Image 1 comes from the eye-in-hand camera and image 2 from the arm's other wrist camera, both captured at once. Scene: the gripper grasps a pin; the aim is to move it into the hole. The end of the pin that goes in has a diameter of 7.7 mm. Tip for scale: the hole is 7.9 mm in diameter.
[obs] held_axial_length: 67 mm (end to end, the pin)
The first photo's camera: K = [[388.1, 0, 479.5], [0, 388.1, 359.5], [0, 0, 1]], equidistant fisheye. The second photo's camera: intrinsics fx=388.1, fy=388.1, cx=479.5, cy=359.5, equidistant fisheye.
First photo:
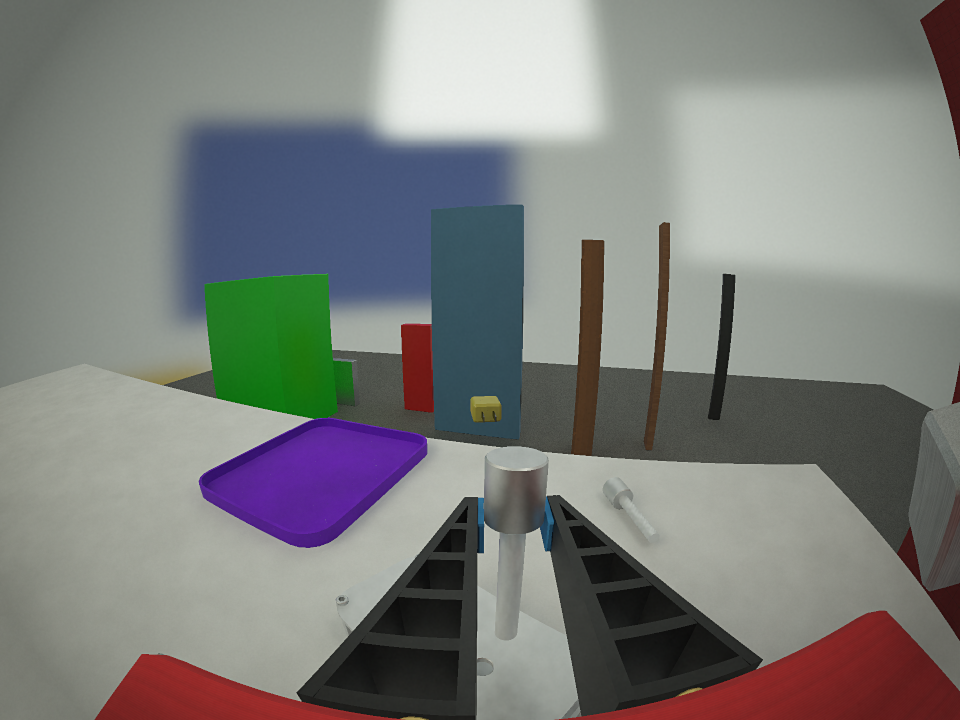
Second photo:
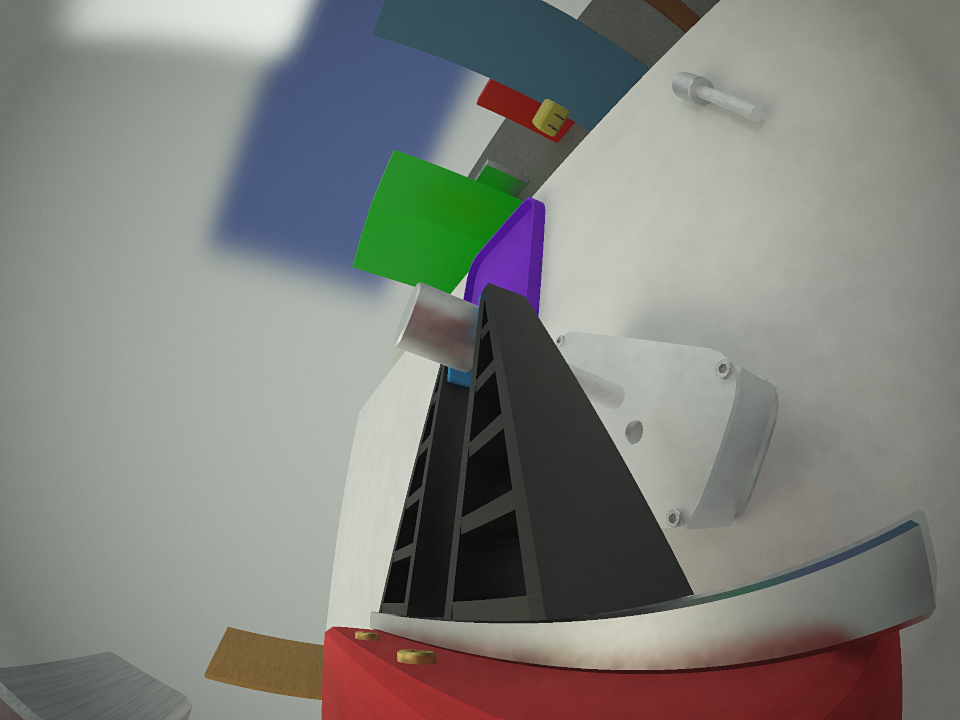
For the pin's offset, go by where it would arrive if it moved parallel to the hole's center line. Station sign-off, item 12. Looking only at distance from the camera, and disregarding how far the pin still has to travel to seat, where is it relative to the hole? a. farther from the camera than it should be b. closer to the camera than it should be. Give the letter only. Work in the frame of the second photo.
b

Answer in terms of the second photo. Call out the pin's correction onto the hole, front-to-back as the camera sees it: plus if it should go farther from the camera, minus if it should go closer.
+3.1 mm

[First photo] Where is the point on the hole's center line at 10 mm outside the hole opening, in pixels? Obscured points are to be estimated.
[482, 652]

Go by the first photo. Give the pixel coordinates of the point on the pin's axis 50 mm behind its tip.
[514, 513]

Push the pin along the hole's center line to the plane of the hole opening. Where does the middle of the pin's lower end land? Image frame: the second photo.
[647, 406]

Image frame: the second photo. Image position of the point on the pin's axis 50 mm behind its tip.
[469, 338]

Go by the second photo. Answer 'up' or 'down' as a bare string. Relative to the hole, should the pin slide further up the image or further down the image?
down

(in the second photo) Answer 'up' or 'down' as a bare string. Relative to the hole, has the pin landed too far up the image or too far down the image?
up

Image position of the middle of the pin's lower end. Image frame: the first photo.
[505, 632]

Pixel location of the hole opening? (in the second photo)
[634, 431]

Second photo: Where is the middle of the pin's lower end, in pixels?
[616, 397]

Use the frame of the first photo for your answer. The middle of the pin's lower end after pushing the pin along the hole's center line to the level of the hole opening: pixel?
[504, 655]

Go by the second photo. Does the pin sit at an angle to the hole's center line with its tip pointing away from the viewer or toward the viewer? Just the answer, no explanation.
Toward

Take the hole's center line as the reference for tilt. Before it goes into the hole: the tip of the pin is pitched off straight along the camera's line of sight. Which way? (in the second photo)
Toward the lens

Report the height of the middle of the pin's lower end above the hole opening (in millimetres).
14.8 mm

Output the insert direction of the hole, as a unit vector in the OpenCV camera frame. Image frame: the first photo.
[0.00, 0.98, 0.21]

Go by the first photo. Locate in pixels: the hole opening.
[482, 666]

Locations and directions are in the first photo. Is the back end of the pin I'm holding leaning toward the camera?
No.

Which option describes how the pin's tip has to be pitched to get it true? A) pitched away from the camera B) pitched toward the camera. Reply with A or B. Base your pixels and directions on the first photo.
A

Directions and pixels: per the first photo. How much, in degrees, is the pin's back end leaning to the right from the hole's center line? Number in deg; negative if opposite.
1
